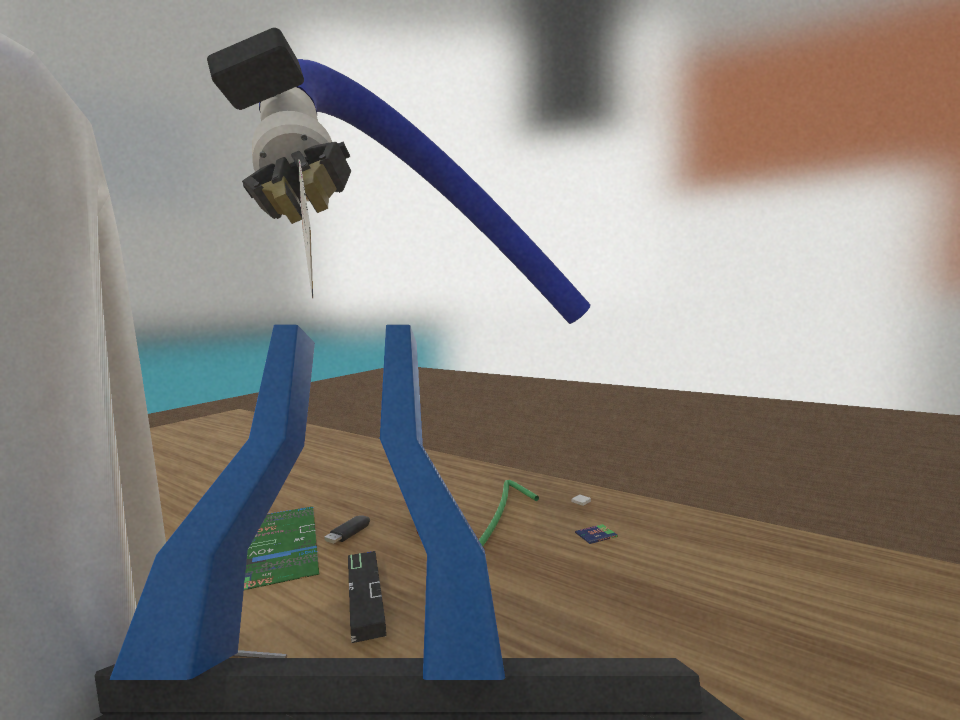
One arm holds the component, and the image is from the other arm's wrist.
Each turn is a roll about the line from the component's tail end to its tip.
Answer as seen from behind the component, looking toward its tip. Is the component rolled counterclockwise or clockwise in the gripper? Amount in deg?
27° counterclockwise
